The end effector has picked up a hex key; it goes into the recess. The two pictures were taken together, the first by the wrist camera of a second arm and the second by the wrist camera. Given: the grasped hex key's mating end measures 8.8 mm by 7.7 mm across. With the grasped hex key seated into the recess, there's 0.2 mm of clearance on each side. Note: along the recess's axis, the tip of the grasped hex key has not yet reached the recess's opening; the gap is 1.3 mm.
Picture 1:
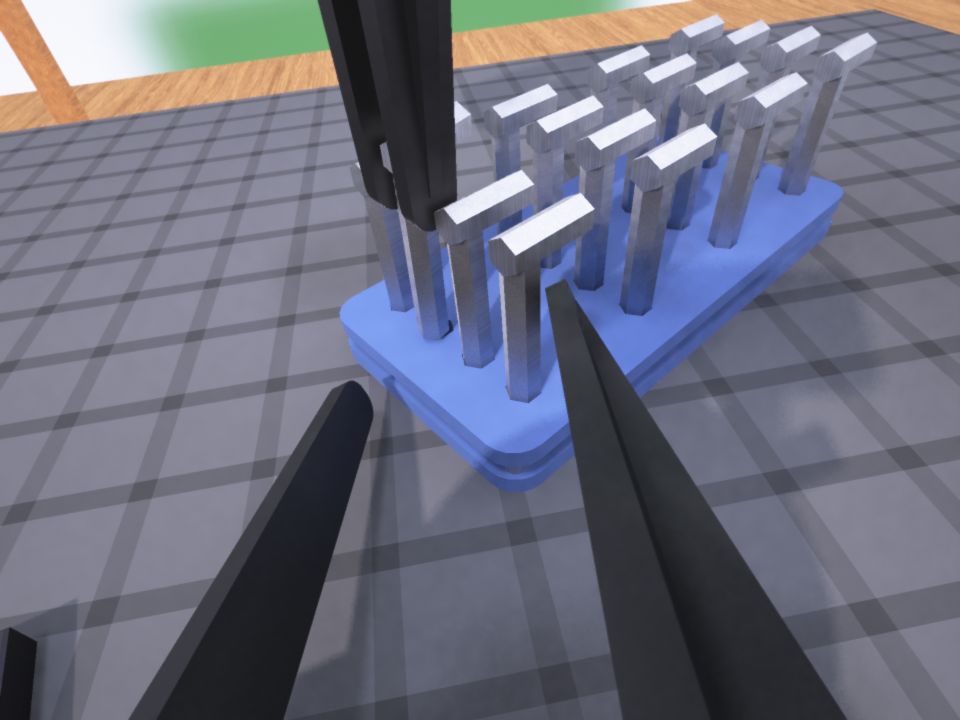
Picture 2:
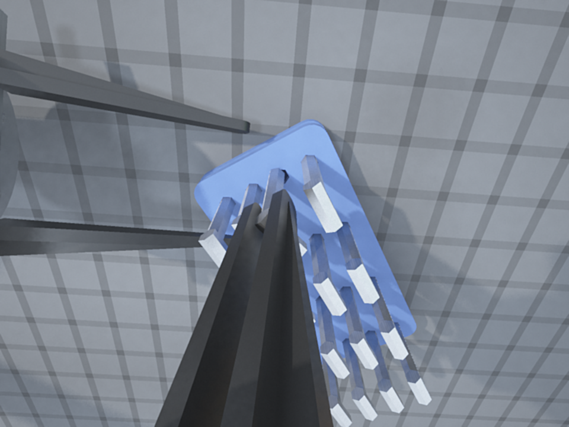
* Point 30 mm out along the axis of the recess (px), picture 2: (280, 199)
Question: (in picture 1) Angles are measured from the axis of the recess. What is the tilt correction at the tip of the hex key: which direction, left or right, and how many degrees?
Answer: Right, 2°
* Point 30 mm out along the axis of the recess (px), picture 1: (422, 236)
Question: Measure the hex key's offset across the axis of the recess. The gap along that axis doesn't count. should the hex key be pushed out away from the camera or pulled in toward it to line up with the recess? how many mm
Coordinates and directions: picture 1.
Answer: pushed out away from the camera, 2.4 mm
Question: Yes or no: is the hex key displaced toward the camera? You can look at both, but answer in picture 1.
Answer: Yes
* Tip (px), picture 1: (433, 331)
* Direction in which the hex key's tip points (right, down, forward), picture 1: [0.04, 0.70, 0.71]
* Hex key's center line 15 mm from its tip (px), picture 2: (274, 186)
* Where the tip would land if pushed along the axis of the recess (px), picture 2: (276, 173)
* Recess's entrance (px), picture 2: (281, 176)
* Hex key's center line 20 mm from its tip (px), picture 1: (425, 272)
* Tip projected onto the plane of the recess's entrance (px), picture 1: (434, 334)
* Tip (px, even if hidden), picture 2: (276, 174)
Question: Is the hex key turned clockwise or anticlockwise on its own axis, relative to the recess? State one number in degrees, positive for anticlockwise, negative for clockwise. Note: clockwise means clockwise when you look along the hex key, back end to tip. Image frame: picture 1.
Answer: +15
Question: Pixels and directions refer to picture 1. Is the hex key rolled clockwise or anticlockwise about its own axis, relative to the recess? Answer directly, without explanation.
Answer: Anticlockwise
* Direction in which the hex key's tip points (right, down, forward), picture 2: [0.03, -0.48, 0.88]
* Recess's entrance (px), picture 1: (438, 328)
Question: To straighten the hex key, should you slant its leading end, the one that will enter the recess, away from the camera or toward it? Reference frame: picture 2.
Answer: away
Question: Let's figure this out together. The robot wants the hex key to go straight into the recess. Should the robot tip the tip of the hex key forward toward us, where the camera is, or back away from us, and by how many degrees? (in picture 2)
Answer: Back away from us, 2 degrees.
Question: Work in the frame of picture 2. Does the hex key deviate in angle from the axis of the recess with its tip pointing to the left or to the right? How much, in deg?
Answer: 1° right
